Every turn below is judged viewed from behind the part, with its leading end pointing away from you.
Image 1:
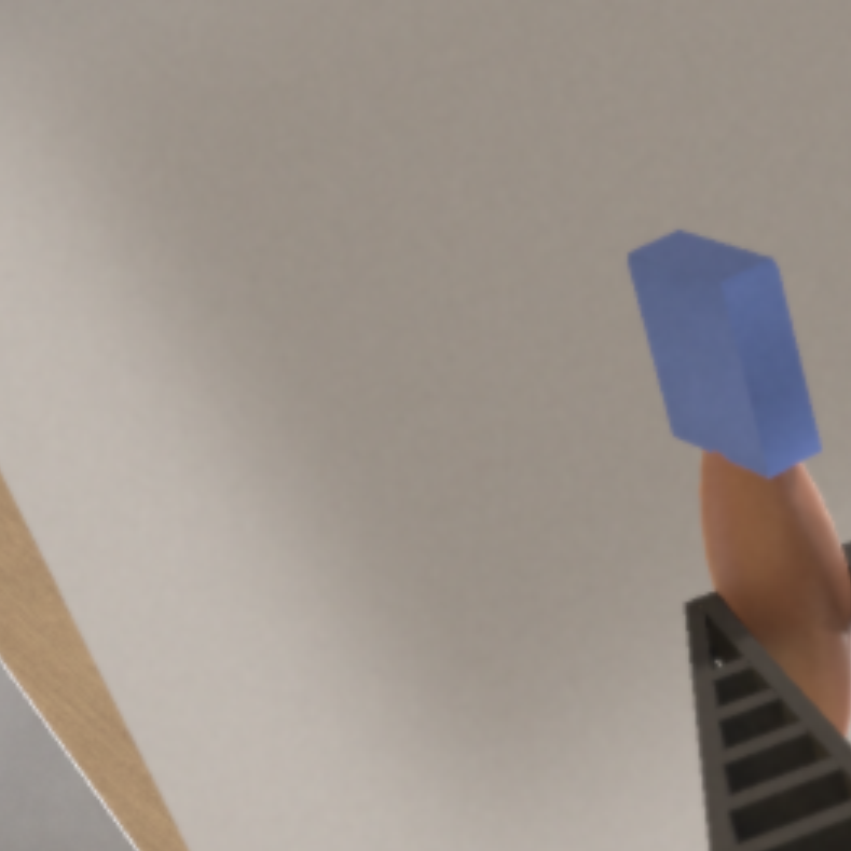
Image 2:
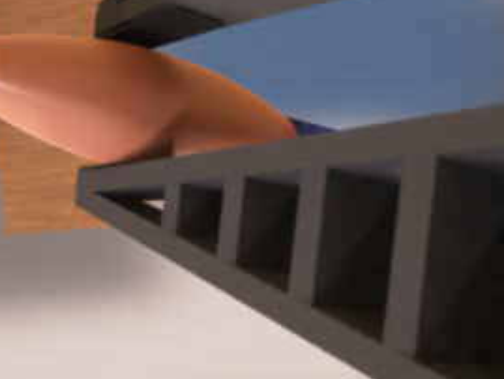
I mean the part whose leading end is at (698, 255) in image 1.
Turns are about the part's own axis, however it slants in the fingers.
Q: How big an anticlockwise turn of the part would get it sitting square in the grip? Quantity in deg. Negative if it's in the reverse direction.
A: +16
